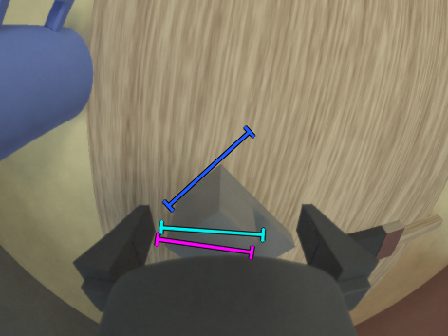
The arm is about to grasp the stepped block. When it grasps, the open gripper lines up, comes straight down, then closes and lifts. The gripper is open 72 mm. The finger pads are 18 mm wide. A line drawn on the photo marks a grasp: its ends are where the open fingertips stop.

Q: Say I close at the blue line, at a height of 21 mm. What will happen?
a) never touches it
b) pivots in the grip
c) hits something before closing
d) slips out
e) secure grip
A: c
